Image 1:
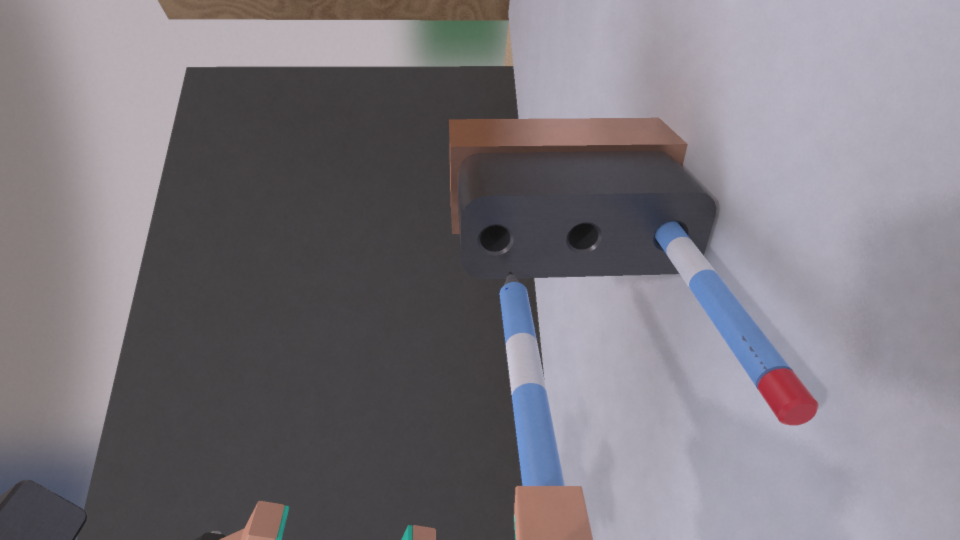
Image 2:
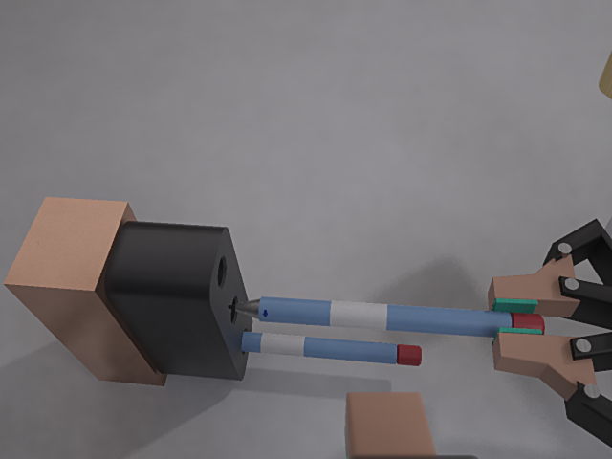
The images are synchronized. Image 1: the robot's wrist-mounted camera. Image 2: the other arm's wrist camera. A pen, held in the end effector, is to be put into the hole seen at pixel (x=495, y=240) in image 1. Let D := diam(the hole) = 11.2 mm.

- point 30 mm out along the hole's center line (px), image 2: (298, 278)
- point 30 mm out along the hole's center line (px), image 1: (504, 288)
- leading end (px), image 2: (228, 306)
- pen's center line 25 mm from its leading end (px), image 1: (516, 314)
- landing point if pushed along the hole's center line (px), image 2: (218, 306)
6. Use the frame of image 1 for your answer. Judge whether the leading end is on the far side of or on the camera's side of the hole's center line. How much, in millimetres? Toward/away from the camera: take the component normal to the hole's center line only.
12.6 mm to the far side
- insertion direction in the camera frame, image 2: [-0.99, -0.06, 0.10]
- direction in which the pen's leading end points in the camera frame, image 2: [-0.99, -0.05, 0.12]
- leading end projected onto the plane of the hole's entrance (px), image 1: (509, 266)
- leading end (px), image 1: (510, 272)
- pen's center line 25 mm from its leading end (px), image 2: (292, 311)
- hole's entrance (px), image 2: (222, 272)
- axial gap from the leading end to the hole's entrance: 3.8 mm
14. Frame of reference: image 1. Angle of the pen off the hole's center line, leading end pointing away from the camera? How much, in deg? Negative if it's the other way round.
0
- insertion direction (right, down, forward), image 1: [-0.07, -0.55, 0.83]
